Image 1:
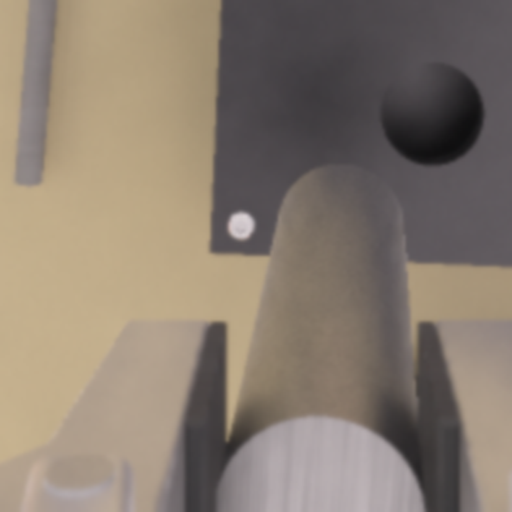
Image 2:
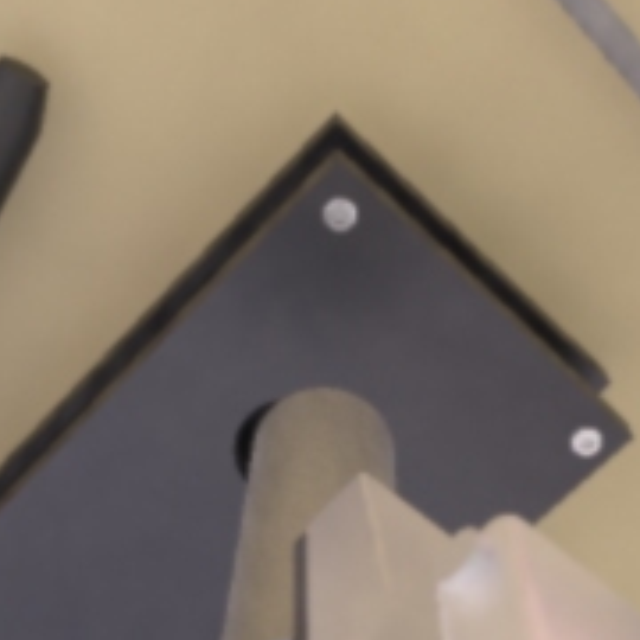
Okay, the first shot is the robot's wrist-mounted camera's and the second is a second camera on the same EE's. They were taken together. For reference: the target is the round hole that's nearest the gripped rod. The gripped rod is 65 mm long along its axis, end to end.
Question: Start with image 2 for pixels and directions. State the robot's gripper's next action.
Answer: Tilt the gripped rod's tail end 5 degrees farther from the camera, pivoting on its tip. Move the gripped rod 4 mm left and 18 mm farther from the camera. Then guide it straight in.
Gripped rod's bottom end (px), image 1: (341, 225)
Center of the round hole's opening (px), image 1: (432, 114)
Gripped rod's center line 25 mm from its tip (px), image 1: (335, 304)
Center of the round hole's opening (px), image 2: (292, 451)
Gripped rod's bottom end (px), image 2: (324, 454)
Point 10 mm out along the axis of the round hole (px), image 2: (292, 481)
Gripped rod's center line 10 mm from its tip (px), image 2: (322, 484)
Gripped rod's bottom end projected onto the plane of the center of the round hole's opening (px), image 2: (321, 342)
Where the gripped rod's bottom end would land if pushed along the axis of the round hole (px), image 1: (337, 161)
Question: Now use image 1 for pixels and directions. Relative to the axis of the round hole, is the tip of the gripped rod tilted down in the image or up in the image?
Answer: Up
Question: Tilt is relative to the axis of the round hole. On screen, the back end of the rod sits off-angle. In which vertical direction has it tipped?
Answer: Down
